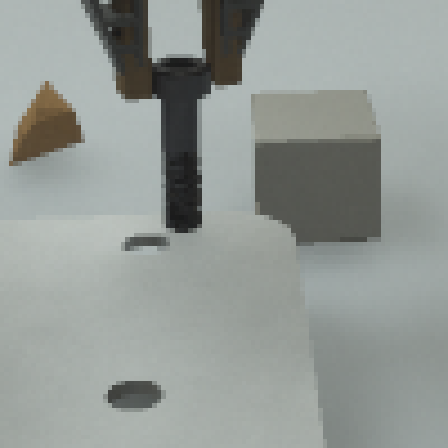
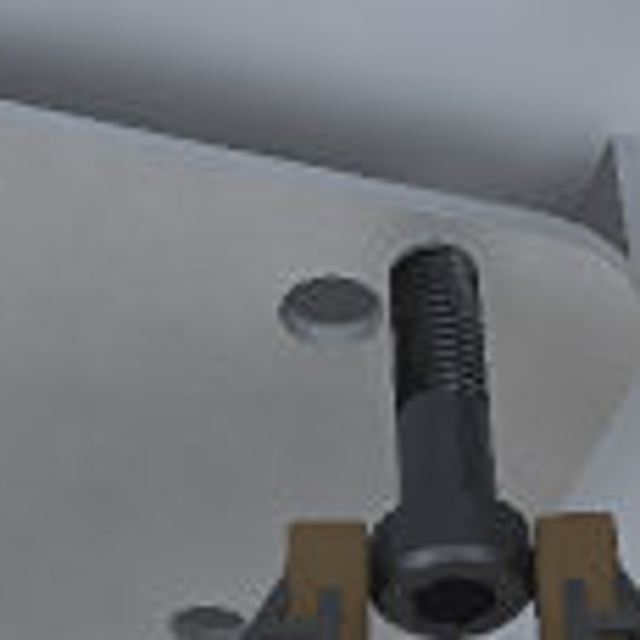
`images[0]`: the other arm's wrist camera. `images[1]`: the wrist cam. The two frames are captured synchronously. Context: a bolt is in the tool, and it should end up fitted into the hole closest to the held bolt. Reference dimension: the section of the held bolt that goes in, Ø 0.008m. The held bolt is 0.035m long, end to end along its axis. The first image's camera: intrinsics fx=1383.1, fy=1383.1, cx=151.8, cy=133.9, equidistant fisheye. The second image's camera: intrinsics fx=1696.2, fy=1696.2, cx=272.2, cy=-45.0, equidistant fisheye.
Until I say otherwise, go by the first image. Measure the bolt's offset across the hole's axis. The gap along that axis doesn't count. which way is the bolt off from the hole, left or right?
right

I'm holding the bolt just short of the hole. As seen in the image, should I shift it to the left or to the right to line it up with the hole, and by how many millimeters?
To the left, 8 mm

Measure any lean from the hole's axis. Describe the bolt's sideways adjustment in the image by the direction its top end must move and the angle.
Left, 2°

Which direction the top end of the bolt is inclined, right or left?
It is inclined to the right.

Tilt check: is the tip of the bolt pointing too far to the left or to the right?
left

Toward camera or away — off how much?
7 mm away from the camera.

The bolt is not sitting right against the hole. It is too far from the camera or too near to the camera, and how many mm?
Too far from the camera, by 7 mm.
